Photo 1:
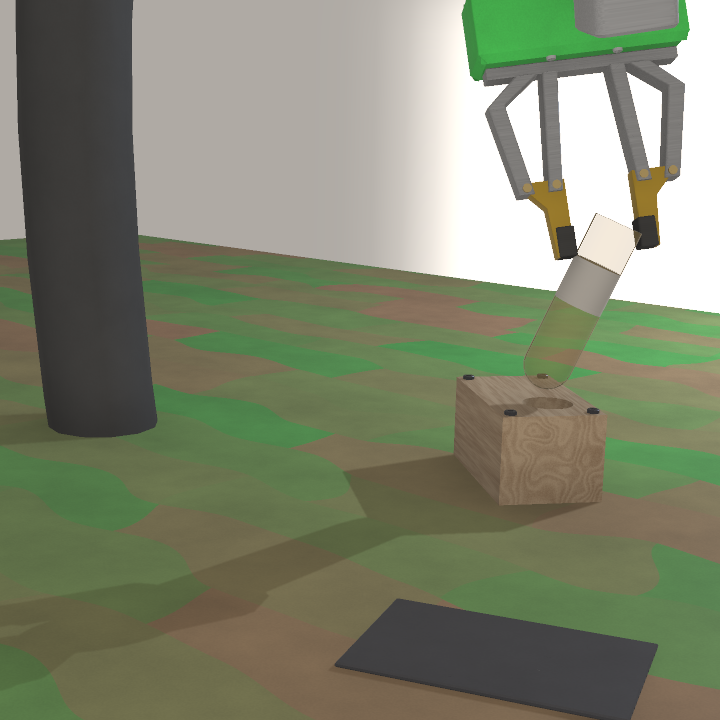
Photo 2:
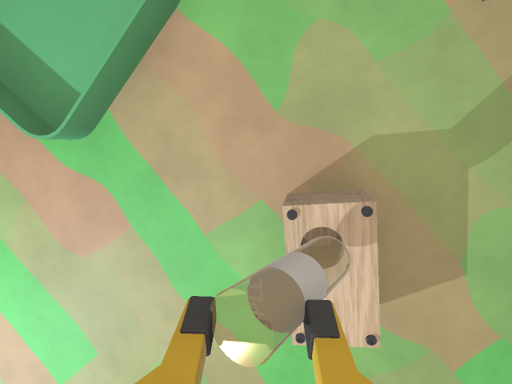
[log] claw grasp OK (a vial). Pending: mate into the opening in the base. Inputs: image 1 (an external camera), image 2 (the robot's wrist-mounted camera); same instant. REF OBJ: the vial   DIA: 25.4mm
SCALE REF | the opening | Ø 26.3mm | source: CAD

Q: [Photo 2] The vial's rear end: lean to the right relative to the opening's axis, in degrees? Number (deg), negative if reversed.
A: -21.9
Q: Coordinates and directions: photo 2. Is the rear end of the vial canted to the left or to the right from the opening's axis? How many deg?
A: 21.9 degrees left
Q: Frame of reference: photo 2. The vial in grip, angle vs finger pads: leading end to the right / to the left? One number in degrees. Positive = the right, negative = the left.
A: +31.2
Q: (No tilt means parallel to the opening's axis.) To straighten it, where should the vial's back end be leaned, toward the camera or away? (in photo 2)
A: It should be leaned away from the camera.
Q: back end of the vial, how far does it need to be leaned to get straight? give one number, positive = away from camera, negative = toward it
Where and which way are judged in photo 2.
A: +7.8°
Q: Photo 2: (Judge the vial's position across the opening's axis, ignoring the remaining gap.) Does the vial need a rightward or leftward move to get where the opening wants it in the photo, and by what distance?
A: Leftward, 6 mm
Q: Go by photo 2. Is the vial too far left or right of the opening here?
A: right
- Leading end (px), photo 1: (537, 386)
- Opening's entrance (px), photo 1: (547, 403)
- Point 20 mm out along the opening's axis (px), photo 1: (549, 365)
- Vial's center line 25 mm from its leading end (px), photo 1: (558, 343)
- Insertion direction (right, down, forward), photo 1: [-0.02, 0.98, 0.20]
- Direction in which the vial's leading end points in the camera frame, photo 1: [-0.41, 0.89, 0.19]
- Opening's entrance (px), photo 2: (322, 247)
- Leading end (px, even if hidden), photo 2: (333, 253)
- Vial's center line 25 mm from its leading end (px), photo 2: (317, 266)
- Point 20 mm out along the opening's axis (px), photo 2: (323, 260)
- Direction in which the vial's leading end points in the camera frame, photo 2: [0.54, -0.09, 0.84]
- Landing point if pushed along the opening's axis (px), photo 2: (332, 248)
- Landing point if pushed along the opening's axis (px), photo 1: (536, 403)
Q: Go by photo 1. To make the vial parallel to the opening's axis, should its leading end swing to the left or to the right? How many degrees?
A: 23.0 degrees right
